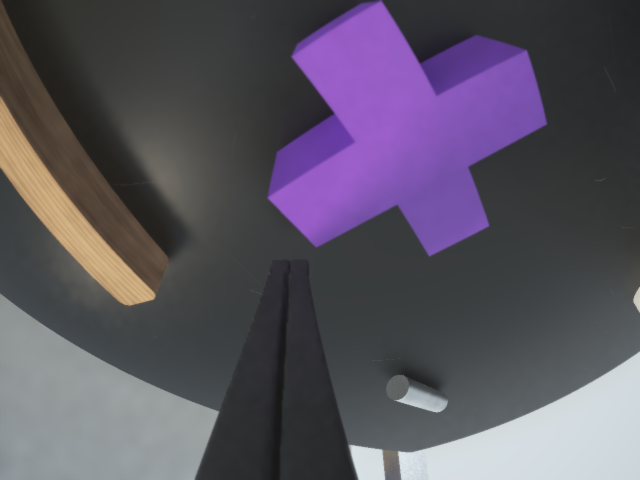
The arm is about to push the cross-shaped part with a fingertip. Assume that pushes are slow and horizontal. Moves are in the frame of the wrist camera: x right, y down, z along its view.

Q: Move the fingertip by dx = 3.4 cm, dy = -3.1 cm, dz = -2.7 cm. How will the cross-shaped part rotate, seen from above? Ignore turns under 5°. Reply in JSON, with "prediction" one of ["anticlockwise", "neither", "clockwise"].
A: {"prediction": "neither"}

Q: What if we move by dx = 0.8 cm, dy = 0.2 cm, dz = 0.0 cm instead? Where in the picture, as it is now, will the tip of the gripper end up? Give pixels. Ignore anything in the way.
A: (311, 279)
